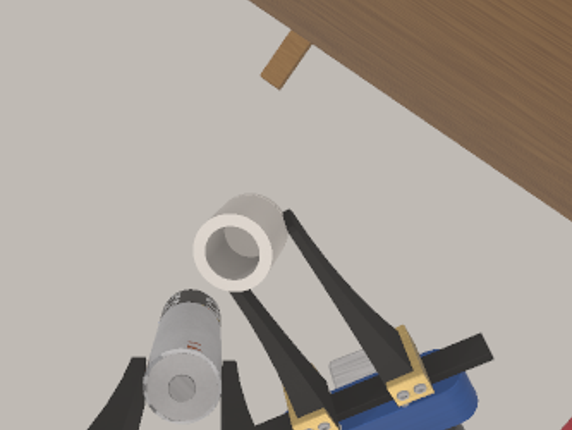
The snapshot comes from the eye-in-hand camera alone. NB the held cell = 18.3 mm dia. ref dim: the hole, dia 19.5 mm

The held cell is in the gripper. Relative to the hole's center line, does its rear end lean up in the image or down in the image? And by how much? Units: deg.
8° up
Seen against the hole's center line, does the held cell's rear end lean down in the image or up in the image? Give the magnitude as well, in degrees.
8° up
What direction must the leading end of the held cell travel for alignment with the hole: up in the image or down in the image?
up
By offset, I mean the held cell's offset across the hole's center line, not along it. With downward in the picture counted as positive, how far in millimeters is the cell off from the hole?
+10.2 mm
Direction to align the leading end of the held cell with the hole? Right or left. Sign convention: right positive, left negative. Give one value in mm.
3.9
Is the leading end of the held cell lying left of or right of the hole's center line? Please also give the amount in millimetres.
3.9 mm left
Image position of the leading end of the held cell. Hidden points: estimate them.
(191, 317)
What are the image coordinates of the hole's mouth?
(232, 253)
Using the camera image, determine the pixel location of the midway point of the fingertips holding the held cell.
(183, 380)
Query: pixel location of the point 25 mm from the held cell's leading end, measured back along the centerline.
(188, 339)
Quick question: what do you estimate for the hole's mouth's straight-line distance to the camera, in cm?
27.2 cm
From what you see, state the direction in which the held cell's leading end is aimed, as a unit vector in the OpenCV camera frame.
[0.03, -0.21, 0.98]
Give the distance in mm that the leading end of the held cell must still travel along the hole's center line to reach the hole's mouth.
36.1 mm
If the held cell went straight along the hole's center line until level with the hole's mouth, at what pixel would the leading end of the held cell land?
(220, 280)
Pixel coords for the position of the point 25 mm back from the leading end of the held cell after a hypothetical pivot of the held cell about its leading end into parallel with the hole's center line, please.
(165, 350)
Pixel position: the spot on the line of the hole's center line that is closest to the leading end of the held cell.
(203, 288)
